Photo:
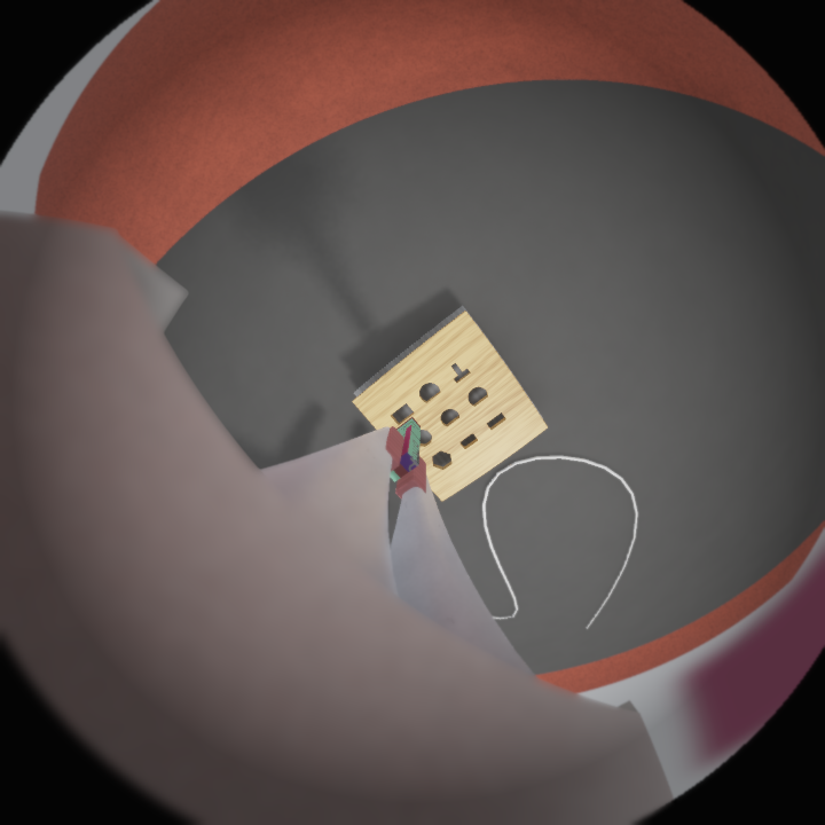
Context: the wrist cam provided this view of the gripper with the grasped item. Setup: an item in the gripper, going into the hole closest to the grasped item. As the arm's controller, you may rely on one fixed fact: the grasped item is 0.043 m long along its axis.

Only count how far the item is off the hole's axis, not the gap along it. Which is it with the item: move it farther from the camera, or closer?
Move it farther from the camera, 4.1 mm.
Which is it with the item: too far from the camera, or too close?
Too close to the camera, 4.1 mm.
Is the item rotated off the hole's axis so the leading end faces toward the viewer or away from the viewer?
away
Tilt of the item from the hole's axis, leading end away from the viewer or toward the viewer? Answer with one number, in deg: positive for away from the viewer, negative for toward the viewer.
2
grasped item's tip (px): [407, 428]
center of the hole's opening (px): [402, 414]
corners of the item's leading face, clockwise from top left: [394, 430], [412, 416], [420, 426], [403, 439]
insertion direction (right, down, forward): [0.03, -0.26, 0.97]
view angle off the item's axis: 19°
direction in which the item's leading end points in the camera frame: [0.02, -0.22, 0.97]
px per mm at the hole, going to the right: 1.7
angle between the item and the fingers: 0°
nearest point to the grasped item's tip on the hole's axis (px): [397, 433]
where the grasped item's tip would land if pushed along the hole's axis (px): [411, 409]
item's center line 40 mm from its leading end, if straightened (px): [400, 467]
